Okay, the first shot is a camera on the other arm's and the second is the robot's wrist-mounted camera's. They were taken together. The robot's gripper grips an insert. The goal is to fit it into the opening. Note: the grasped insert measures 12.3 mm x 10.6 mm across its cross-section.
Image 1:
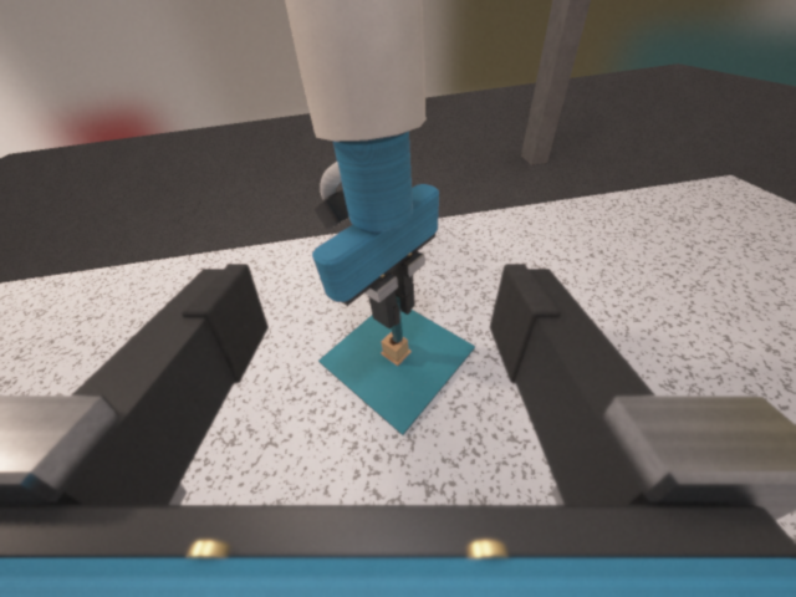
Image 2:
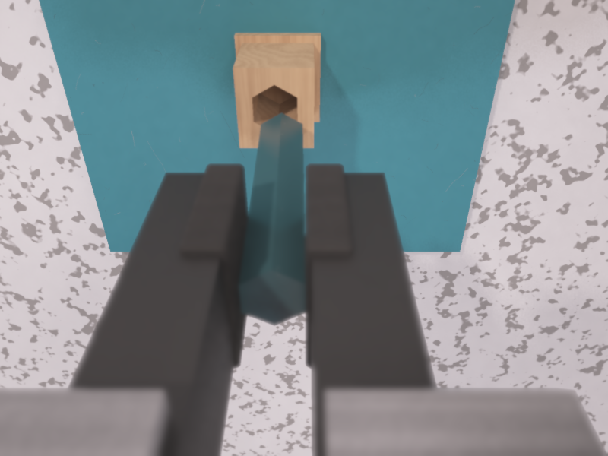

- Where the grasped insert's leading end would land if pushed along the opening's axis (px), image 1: [398, 341]
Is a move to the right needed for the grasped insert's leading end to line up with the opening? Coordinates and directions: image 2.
No
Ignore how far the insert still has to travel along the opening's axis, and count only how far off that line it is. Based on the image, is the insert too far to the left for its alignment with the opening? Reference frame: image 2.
No
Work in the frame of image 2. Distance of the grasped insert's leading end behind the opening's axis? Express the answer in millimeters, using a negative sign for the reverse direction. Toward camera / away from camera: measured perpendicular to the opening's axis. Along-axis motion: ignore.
4
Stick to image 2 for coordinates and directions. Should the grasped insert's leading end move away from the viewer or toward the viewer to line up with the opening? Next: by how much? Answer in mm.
Toward, 4 mm
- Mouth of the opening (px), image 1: [394, 340]
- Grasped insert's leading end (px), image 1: [398, 338]
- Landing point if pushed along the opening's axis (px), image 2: [283, 125]
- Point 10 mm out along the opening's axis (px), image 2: [273, 126]
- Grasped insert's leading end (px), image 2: [282, 135]
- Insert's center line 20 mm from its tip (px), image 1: [396, 327]
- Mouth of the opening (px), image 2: [275, 110]
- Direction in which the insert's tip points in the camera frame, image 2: [-0.02, -0.58, 0.81]
